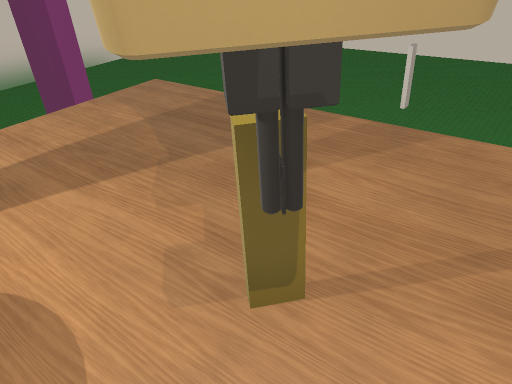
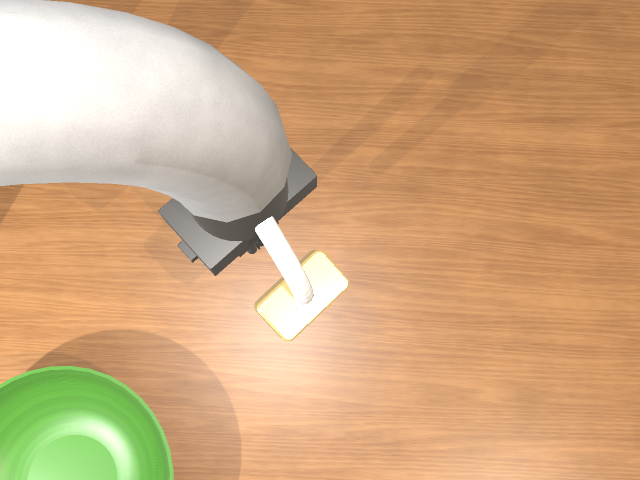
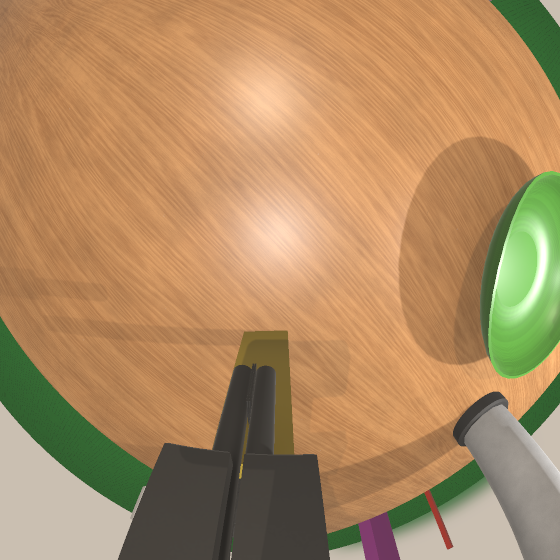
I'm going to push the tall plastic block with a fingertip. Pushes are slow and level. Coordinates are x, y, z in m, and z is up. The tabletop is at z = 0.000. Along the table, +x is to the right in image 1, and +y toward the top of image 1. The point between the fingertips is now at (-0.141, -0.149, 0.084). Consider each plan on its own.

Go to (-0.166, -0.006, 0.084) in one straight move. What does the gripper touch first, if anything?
The tall plastic block

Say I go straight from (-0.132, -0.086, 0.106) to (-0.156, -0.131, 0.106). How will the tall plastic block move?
It starts to tip over.
